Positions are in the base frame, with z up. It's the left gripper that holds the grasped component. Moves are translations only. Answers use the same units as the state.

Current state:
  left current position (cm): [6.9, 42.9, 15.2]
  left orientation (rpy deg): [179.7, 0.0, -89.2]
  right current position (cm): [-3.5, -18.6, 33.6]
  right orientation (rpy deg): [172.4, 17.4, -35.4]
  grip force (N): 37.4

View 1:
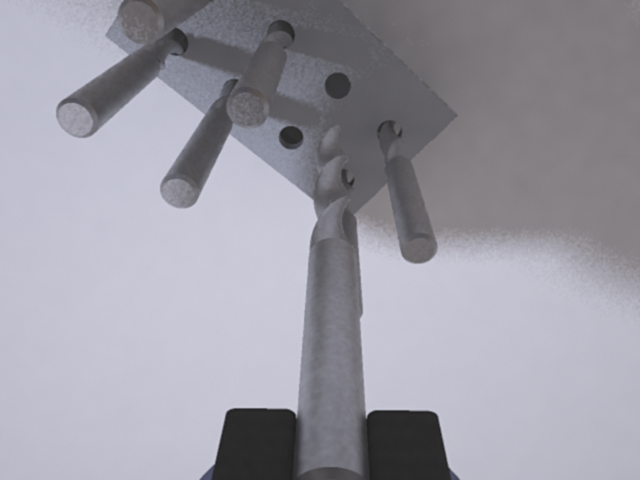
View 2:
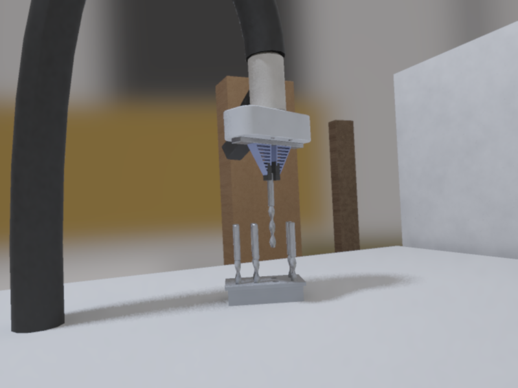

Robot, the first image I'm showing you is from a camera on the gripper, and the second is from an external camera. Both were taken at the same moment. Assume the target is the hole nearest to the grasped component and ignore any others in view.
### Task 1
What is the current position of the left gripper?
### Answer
[6.9, 42.9, 15.2]
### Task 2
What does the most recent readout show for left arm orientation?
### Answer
[179.7, 0.0, -89.2]
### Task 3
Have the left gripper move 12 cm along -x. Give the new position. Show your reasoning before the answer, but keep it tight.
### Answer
Now at [6.9, 42.9, 15.2]
Move by [-12.0, 0.0, 0.0]
x: 6.9 - 12.0 = -5.1
y: 42.9 + 0.0 = 42.9
z: 15.2 + 0.0 = 15.2
Final answer: [-5.1, 42.9, 15.2]
